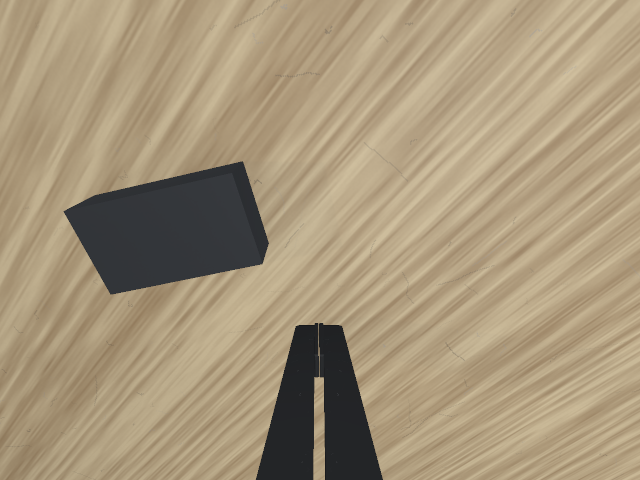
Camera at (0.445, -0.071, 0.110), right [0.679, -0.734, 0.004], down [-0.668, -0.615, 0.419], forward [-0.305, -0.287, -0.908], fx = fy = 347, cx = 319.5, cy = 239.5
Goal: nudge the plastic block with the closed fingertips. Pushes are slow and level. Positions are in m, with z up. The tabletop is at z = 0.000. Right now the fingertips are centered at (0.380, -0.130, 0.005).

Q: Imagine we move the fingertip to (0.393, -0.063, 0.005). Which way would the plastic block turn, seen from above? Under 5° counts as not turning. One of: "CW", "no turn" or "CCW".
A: CCW
